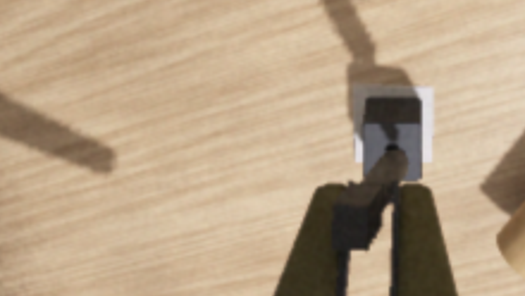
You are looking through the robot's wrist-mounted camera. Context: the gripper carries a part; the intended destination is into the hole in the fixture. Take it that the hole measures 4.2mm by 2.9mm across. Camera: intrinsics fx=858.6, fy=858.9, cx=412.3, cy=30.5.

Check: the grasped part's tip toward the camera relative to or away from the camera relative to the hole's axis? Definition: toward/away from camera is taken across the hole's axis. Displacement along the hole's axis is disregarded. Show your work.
Tip at x=399, y=157, hole at x=392, y=152
Gap along the axis ≈ 5.0 mm
Pushed straight in, it lands at x=400, y=146
Its miss has a component of 6.8 px toward the camera
Scale that way ≈ 4.01 px/mm
Offset = 6.8 / 4.01 = 1.7 mm
=> Toward
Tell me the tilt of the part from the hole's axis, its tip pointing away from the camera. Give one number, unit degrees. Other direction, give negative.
16
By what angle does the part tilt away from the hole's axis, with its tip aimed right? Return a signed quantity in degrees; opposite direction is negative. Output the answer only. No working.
8
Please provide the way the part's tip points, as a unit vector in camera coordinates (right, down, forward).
[0.13, -0.06, 0.99]
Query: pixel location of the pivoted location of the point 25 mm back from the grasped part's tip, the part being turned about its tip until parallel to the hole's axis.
x=397, y=220
